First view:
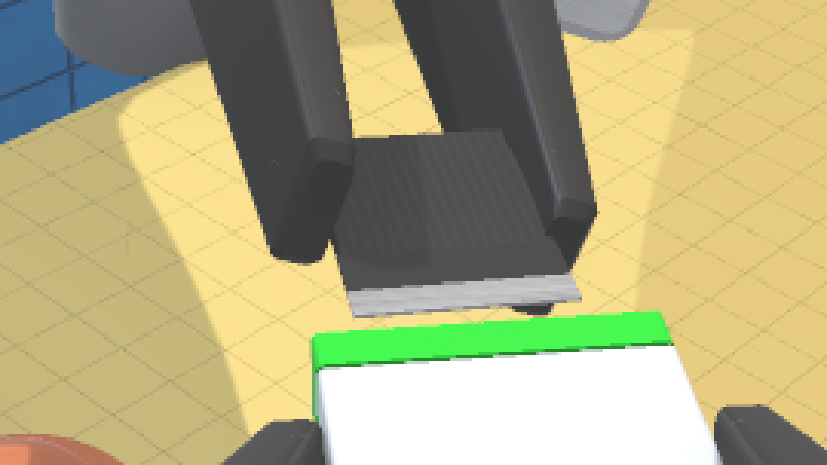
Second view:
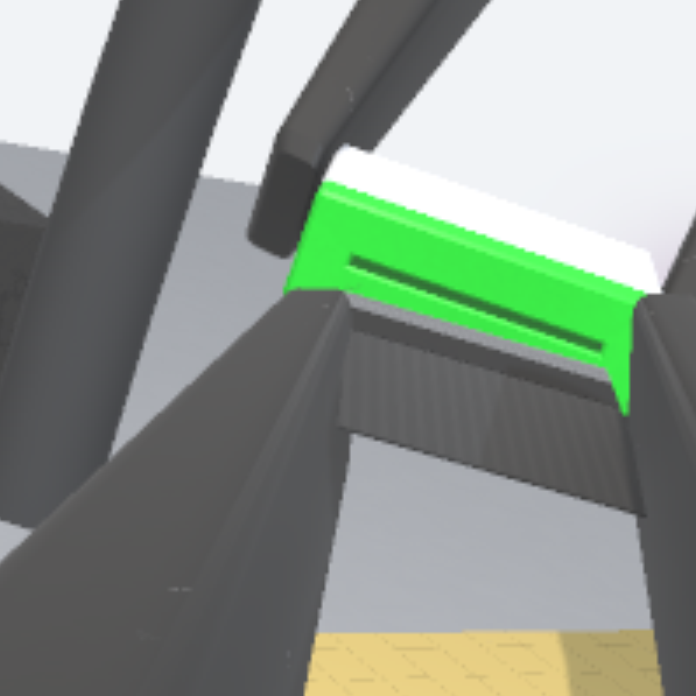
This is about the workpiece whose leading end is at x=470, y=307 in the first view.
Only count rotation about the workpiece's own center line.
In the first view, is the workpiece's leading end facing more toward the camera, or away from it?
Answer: toward
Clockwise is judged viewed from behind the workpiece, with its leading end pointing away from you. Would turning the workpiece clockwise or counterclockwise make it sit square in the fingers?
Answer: counterclockwise
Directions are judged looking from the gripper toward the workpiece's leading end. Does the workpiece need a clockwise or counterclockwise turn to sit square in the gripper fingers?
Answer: counterclockwise
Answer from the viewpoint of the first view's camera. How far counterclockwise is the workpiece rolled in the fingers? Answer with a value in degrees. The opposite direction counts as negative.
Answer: 17
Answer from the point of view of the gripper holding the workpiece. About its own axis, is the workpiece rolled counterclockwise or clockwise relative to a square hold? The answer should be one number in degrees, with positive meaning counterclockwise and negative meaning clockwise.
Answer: -17
